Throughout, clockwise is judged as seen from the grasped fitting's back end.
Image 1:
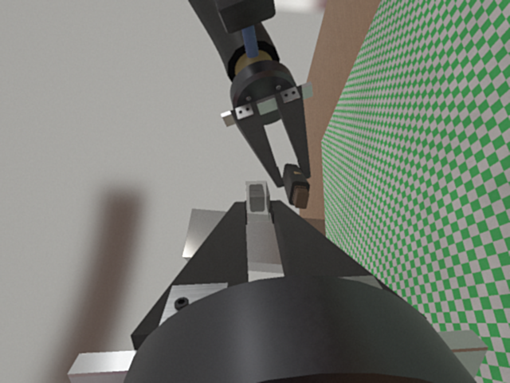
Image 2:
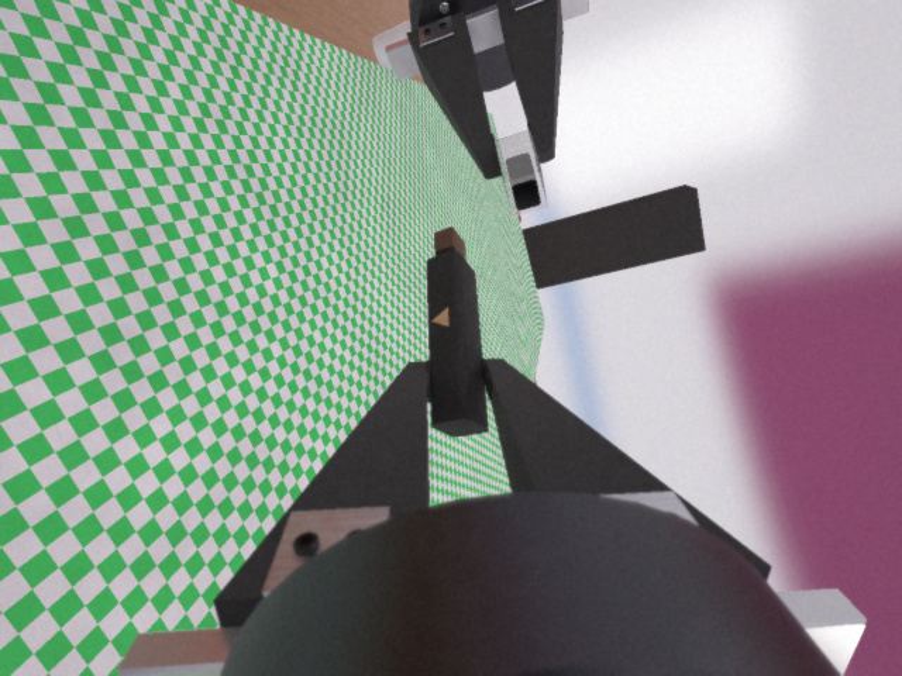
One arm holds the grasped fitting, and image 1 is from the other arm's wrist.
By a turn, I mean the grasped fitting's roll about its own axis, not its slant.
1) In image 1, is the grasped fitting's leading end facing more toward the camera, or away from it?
toward
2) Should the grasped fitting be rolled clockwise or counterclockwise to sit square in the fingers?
clockwise
